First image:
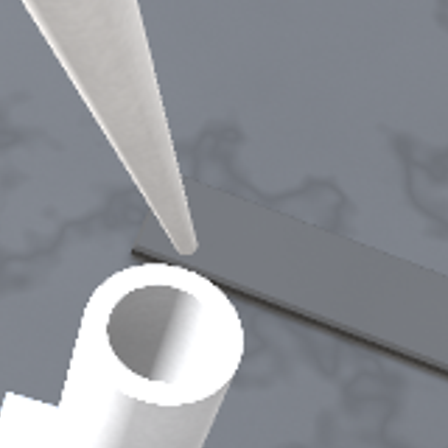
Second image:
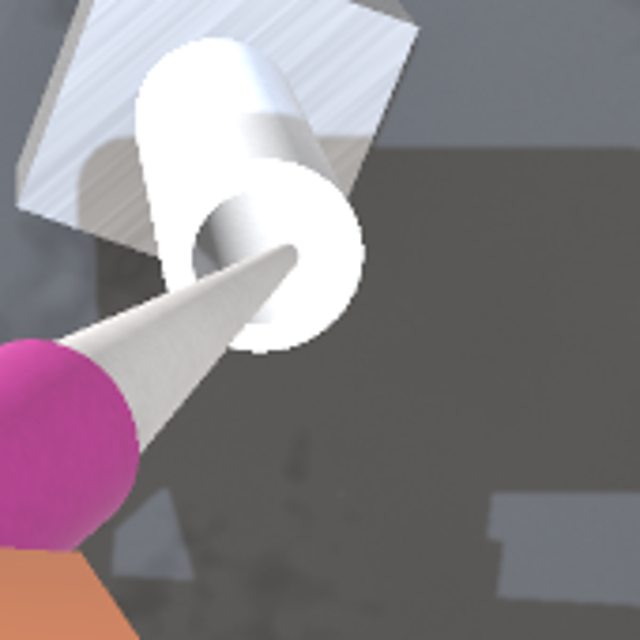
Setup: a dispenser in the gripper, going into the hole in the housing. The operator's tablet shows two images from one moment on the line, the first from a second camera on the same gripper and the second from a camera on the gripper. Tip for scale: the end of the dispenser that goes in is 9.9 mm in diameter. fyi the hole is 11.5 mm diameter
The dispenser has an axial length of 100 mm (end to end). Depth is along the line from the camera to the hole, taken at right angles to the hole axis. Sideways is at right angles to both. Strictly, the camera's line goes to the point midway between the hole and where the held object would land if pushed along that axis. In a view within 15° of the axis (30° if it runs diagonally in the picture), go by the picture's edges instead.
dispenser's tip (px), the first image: (187, 246)
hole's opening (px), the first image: (163, 333)
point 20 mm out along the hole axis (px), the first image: (202, 221)
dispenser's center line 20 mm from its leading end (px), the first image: (135, 124)
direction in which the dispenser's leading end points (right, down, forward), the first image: [0.31, 0.42, 0.85]
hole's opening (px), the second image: (262, 256)
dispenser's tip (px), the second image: (287, 255)
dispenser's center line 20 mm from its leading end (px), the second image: (199, 321)
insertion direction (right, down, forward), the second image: [0.01, -0.27, 0.96]
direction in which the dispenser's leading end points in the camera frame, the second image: [0.41, -0.22, 0.88]
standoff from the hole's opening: 10.7 mm
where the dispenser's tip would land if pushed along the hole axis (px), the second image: (273, 217)
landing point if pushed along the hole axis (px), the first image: (167, 304)
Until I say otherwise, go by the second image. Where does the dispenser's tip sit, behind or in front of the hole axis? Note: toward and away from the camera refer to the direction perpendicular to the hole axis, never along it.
in front
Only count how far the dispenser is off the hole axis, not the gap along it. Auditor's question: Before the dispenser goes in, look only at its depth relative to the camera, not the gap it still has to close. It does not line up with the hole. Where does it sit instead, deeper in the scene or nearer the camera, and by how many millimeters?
Nearer the camera, 2.8 mm
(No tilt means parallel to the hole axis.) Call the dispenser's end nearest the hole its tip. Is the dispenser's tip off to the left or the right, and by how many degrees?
The right, 21.5°
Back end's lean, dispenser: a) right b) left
b
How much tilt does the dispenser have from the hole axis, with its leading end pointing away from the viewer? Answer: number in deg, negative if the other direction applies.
+10.7
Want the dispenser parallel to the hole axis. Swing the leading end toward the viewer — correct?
yes
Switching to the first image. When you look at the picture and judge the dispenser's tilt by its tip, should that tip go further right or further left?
The tip should go further left.
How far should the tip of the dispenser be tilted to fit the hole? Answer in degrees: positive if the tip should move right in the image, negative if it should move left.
-22.7°
